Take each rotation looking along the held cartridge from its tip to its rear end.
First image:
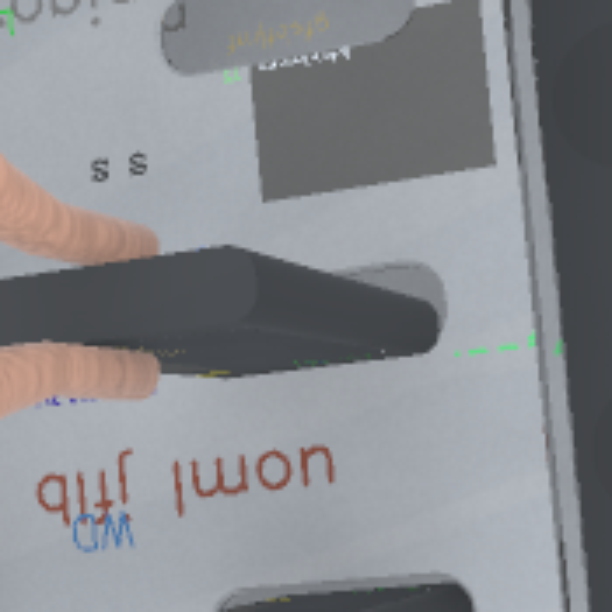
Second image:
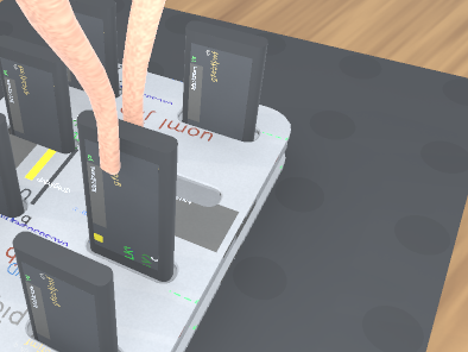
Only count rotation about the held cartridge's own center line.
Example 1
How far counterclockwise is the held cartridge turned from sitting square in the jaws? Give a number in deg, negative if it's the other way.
-6
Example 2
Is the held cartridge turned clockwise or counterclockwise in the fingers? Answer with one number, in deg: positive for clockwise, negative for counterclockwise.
6
